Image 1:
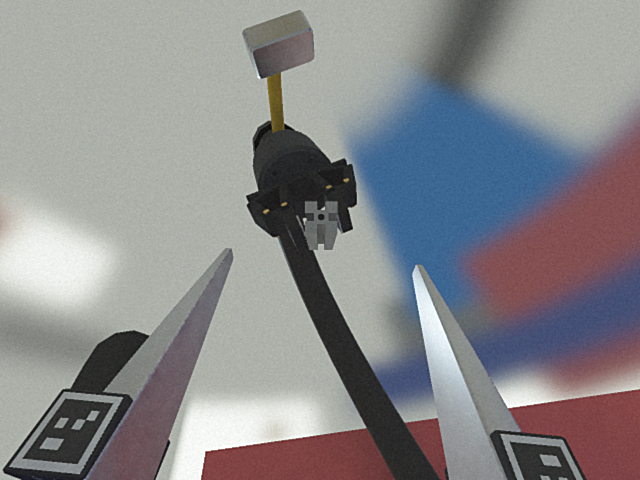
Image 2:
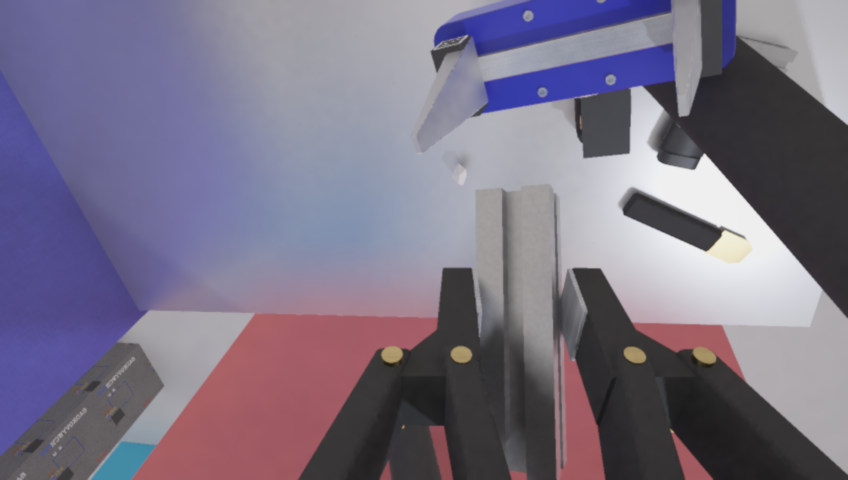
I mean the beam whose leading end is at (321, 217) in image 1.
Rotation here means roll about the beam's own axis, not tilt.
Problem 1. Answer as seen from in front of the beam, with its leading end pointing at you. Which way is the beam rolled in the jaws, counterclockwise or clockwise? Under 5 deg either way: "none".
Clockwise

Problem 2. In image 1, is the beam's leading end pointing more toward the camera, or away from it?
Toward

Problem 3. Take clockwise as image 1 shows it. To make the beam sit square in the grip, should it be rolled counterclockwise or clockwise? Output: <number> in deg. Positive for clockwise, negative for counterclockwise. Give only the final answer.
-22
